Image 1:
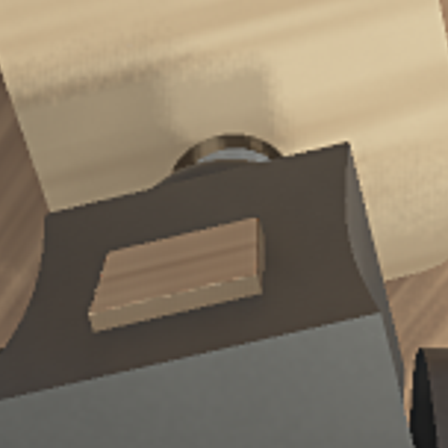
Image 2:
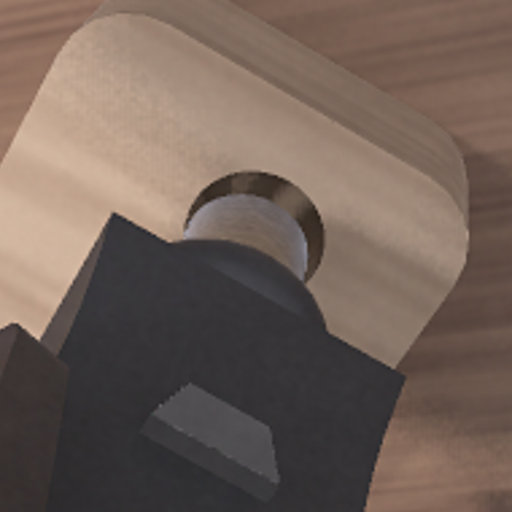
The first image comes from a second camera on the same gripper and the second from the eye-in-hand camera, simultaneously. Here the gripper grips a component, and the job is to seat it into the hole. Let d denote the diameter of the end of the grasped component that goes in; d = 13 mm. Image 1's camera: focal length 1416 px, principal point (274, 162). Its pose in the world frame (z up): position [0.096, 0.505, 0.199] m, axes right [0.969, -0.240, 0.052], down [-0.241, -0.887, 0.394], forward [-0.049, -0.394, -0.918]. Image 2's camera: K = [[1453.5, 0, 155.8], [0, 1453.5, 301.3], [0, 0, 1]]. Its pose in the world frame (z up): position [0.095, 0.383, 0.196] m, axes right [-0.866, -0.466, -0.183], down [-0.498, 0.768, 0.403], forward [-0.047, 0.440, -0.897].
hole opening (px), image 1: (232, 195)
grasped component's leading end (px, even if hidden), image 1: (236, 203)
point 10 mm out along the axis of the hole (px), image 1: (234, 234)
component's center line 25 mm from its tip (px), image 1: (229, 289)
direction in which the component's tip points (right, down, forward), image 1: [0.00, -0.29, 0.96]
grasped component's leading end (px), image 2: (246, 248)
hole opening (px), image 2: (253, 238)
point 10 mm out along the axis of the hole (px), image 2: (241, 275)
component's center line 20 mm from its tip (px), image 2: (210, 351)
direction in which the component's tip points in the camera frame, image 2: [0.22, -0.50, 0.84]
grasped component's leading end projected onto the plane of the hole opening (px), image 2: (249, 238)
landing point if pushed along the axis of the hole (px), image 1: (235, 192)

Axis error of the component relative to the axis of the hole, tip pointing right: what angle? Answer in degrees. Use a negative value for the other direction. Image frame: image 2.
0

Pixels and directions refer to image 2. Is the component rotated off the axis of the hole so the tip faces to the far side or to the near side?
near side

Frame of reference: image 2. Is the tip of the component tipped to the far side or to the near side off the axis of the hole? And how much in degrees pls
7 degrees to the near side

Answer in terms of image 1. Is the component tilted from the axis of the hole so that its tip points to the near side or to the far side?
far side

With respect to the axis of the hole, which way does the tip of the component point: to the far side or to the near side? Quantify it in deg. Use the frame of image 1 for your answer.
6 degrees to the far side
